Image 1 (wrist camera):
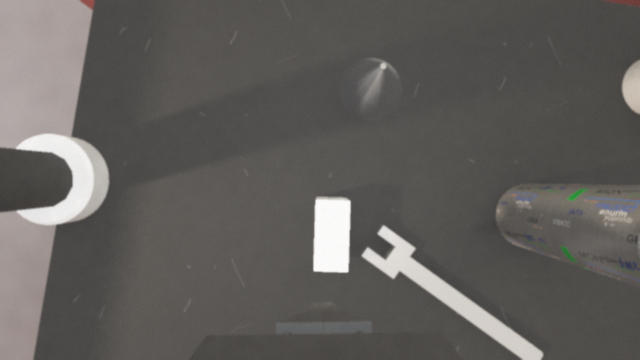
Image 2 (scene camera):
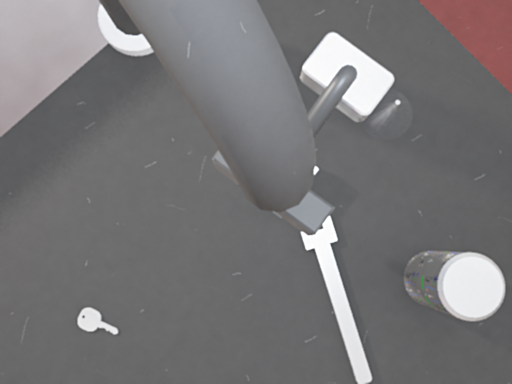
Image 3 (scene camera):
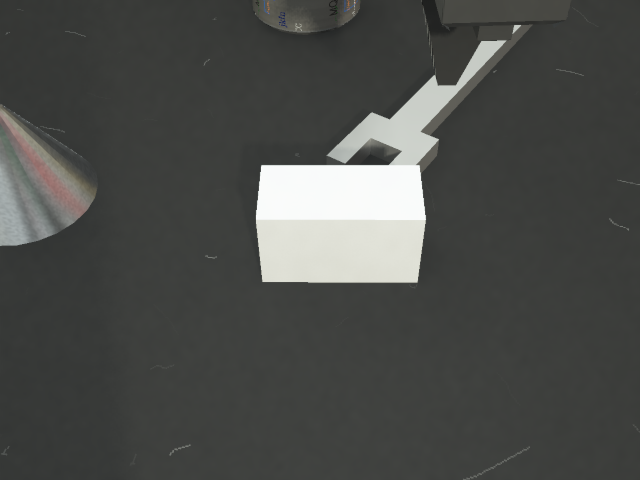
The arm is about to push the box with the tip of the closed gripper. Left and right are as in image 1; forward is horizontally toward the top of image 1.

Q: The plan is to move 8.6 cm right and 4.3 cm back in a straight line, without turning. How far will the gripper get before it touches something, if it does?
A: All the way
